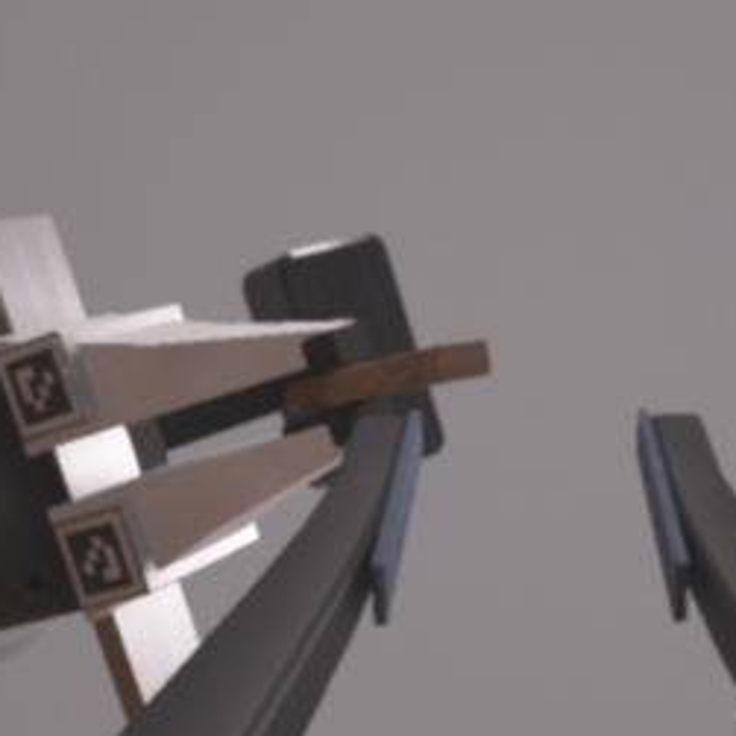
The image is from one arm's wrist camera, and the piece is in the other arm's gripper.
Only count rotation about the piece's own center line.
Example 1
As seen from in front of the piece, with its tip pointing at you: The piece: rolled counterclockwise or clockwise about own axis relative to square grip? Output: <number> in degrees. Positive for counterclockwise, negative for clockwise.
-11
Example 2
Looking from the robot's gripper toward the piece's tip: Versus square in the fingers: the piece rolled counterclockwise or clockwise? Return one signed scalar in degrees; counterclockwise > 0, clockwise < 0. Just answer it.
11
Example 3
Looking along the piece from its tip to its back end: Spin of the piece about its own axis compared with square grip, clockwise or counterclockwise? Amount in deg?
Clockwise, 11°
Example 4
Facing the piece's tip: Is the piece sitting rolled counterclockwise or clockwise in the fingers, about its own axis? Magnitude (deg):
Clockwise, 11°
